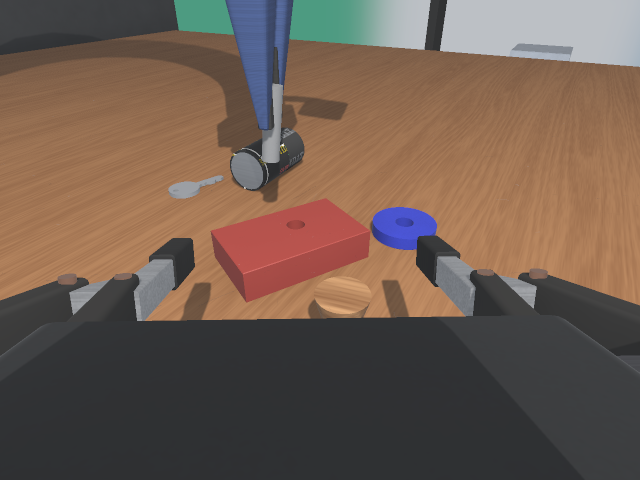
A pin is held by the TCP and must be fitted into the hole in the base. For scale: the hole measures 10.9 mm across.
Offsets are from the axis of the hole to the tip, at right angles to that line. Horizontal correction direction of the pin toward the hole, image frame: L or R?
R
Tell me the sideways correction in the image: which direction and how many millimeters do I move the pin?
Right, 13 mm
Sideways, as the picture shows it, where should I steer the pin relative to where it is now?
Further right
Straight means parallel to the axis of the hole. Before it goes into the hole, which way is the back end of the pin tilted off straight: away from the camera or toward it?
The back end is tilted 3° away from the camera.
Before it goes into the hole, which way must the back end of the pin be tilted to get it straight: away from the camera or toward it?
The back end must be tilted 3° toward the camera.
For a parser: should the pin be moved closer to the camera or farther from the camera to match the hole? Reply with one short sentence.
It should be moved closer to the camera.
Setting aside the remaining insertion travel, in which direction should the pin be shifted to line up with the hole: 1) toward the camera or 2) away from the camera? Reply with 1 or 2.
1
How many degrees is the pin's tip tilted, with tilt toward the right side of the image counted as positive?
-6°
